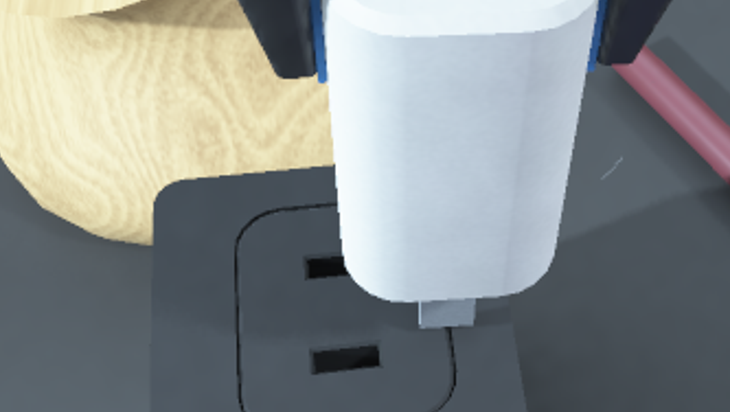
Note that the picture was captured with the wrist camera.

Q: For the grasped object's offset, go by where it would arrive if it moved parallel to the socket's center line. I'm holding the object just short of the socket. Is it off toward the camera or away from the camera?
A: It's off away from the camera.
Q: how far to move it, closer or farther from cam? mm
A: closer, 2.8 mm
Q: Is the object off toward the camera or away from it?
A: away
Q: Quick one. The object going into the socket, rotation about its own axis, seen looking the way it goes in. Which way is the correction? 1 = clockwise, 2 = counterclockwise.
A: 2
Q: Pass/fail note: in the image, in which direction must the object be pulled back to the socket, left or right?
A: Left
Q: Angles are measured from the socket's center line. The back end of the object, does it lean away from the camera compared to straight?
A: No
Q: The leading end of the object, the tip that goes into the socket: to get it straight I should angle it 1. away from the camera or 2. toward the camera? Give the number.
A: 2
